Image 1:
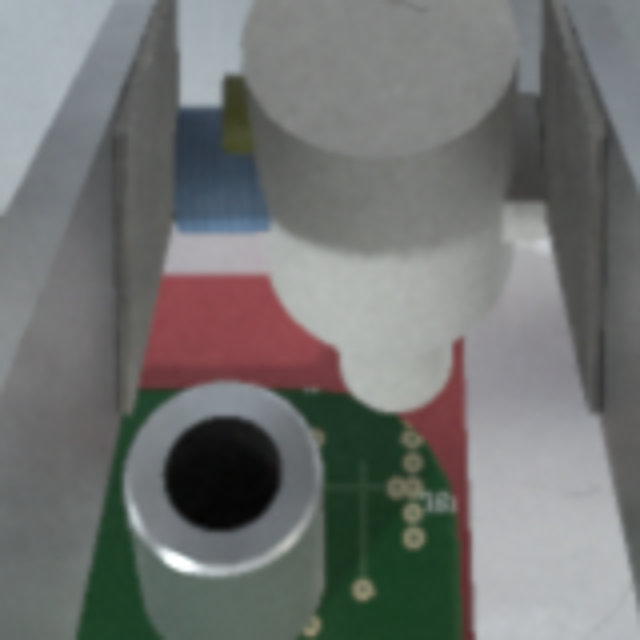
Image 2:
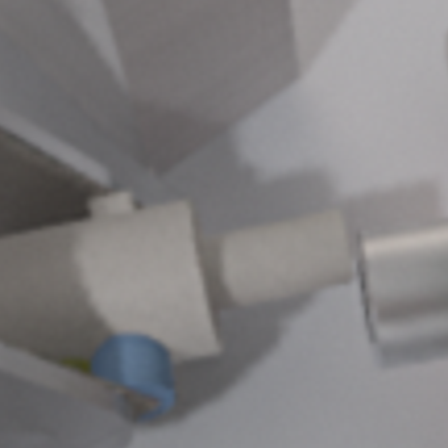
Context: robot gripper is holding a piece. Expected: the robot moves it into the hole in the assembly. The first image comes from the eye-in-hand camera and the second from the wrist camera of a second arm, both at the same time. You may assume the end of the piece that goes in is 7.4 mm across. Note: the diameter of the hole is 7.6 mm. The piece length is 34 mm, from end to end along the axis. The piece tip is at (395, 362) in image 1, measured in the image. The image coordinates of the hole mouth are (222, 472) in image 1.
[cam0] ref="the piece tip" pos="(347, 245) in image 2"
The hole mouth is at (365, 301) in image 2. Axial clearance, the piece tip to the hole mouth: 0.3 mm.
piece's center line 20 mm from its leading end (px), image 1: (386, 188)
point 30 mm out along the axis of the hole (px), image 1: (197, 218)
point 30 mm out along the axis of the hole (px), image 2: (26, 357)
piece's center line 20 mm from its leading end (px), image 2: (147, 287)
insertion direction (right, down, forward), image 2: [0.98, -0.16, 0.11]
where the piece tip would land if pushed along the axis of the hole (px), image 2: (350, 244)
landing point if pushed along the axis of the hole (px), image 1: (395, 364)
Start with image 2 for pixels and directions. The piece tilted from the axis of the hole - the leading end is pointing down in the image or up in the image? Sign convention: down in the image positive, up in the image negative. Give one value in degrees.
-3
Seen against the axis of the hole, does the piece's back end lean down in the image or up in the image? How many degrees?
3 degrees down
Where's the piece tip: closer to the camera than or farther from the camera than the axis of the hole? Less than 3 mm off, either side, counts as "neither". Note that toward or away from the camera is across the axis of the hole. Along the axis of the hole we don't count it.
farther
